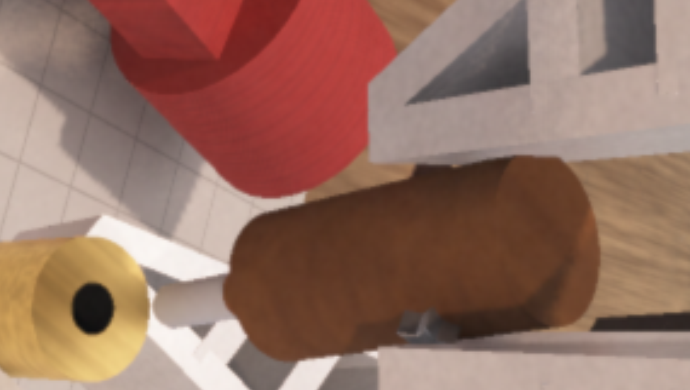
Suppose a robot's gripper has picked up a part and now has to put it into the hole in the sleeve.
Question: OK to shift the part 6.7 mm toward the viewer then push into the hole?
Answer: No. Tilt the part's rear end 7° toward the bottom of the picture, pivoting on its tip. Then make that move, and slide it straight in.
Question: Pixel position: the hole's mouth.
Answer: [93, 308]
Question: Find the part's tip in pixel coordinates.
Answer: [164, 307]
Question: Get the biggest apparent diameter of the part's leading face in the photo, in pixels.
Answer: 34 px
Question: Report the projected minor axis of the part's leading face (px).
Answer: 25 px
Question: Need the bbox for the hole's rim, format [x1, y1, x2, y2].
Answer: [71, 282, 114, 335]
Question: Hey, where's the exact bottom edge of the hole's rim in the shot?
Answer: [93, 335]
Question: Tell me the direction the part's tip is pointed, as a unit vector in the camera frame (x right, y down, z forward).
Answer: [-0.69, 0.14, 0.71]
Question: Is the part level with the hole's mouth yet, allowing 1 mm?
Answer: Yes
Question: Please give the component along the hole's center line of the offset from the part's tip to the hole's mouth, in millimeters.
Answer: 0.3 mm
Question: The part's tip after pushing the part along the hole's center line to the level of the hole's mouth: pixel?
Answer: [162, 307]
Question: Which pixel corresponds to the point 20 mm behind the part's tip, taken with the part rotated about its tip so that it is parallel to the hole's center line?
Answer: [349, 306]
